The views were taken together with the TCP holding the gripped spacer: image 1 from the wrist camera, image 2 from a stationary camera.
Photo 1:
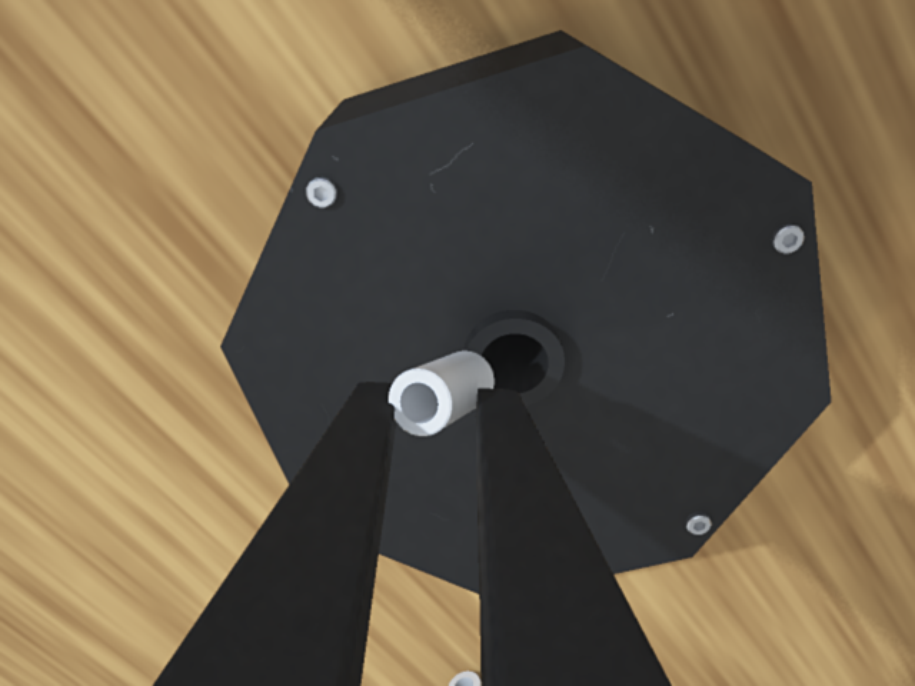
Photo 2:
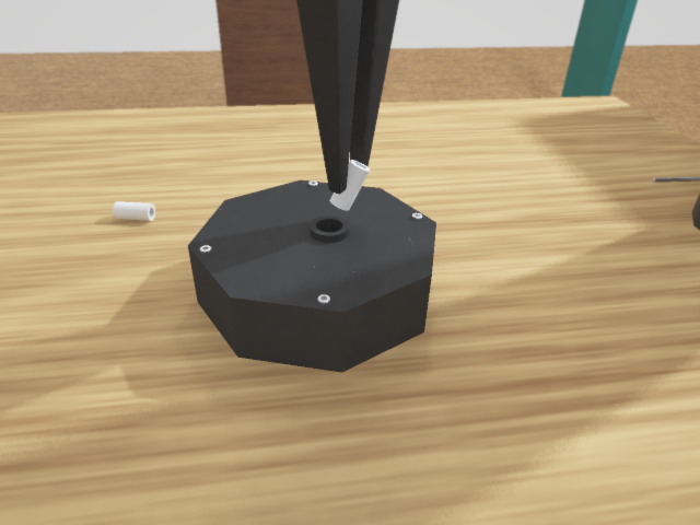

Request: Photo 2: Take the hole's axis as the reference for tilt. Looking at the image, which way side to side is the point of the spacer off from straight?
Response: Left

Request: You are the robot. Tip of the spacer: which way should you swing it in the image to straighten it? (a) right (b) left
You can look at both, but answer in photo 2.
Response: a

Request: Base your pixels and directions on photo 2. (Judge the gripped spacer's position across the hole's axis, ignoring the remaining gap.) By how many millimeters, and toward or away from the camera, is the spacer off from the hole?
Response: 7.6 mm away from the camera.

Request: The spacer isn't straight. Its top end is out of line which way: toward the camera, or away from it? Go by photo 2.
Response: away

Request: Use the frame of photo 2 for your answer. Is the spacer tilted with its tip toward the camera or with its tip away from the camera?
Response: It's tilted 9° with its tip toward the camera.
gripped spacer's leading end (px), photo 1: [466, 379]
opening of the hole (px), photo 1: [514, 364]
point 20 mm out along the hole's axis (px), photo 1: [521, 423]
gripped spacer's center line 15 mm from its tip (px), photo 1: [435, 395]
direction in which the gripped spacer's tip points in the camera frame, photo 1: [0.34, -0.12, 0.93]
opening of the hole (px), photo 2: [329, 225]
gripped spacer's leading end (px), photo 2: [339, 205]
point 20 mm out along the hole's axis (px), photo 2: [329, 186]
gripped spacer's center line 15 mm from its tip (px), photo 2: [353, 177]
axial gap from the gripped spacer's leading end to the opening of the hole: 6.9 mm
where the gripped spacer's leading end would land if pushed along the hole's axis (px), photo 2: [339, 217]
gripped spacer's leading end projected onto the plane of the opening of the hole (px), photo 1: [465, 361]

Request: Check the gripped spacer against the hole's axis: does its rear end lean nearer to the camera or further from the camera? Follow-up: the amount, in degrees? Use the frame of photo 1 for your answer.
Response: nearer, 21°

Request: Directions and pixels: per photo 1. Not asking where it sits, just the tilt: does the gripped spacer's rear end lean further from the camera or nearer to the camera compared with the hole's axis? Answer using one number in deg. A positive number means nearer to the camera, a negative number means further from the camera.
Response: 21
